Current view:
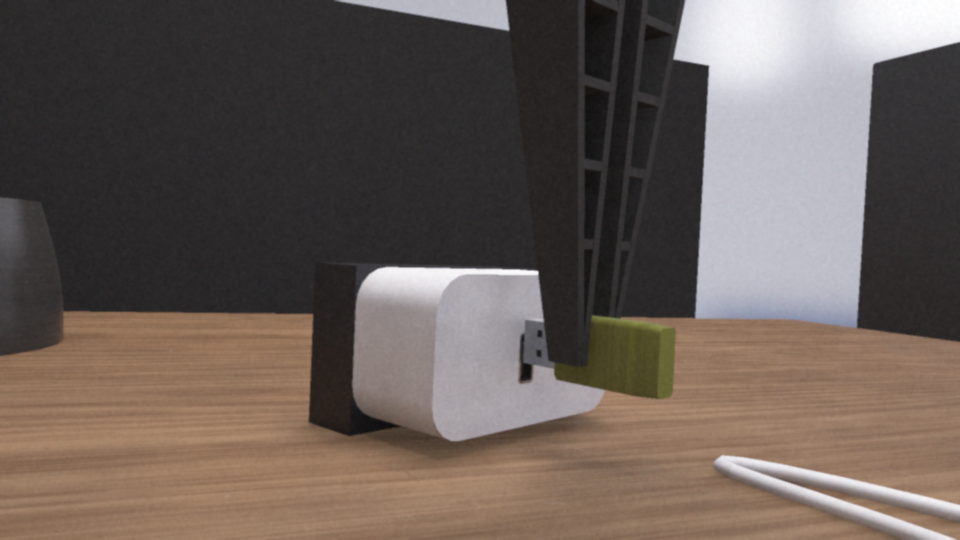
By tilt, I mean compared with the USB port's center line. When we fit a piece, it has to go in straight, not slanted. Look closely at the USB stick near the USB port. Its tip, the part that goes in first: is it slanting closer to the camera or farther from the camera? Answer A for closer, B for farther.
B
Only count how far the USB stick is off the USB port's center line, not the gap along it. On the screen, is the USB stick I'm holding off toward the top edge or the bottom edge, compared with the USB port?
top
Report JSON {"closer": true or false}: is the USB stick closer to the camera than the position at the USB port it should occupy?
{"closer": true}
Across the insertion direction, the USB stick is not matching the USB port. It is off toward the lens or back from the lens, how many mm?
Toward the lens, 2.0 mm.
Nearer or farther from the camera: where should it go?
farther
